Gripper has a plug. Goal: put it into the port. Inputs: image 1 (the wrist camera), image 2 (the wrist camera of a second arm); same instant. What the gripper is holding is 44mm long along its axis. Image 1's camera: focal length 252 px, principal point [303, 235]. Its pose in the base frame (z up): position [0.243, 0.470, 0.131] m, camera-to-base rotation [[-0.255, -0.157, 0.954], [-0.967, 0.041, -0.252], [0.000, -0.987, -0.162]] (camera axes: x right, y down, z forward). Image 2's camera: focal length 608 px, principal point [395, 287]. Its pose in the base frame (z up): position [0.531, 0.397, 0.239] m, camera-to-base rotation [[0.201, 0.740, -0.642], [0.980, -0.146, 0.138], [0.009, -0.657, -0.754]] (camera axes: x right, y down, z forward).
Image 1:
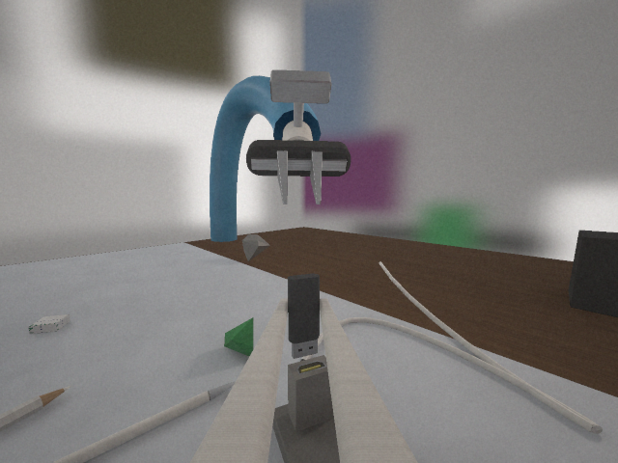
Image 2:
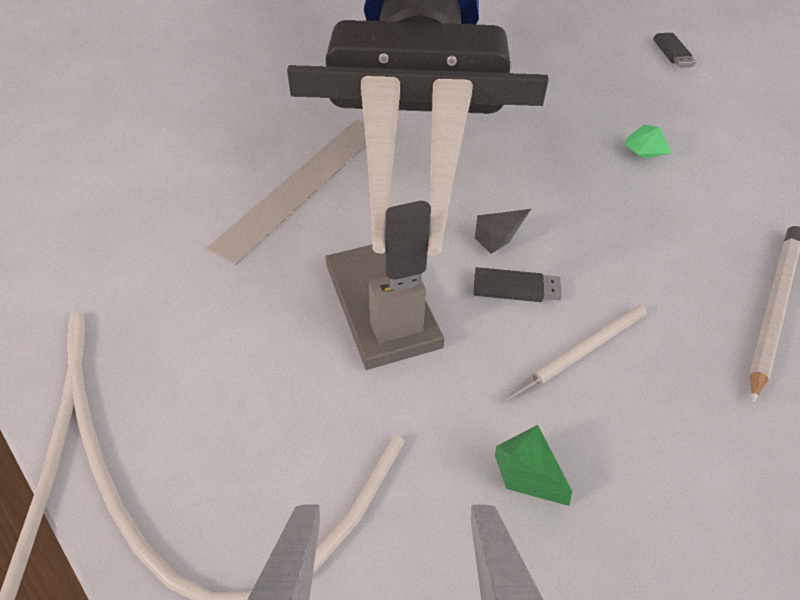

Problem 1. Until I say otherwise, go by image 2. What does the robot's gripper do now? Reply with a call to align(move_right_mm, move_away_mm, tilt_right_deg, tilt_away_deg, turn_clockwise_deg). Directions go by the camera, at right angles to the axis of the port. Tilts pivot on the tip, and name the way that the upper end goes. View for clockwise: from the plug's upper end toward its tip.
align(-3.5, 3.7, 0, 3, -1)
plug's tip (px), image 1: [304, 354]
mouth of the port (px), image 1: [310, 366]
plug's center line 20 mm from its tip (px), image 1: [303, 319]
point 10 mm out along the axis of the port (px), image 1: [311, 349]
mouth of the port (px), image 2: [397, 285]
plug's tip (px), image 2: [405, 284]
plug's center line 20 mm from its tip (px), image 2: [406, 253]
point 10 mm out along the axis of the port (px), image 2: [397, 269]
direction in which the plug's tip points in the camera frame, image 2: [-0.01, 0.62, 0.78]
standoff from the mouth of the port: 5.0 mm
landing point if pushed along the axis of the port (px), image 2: [405, 291]
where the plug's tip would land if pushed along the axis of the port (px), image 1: [304, 362]
